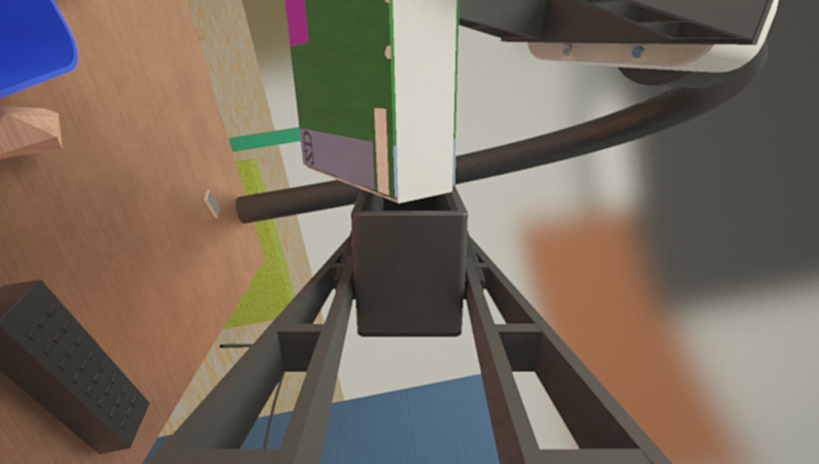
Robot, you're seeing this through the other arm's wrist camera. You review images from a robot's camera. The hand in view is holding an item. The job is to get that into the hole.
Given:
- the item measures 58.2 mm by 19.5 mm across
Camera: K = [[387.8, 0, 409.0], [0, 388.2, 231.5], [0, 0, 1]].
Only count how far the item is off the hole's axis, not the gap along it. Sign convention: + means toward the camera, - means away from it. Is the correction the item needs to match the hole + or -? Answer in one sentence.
The correction is -.

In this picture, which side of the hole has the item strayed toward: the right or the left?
It has strayed toward the left.

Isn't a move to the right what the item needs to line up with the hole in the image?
Yes
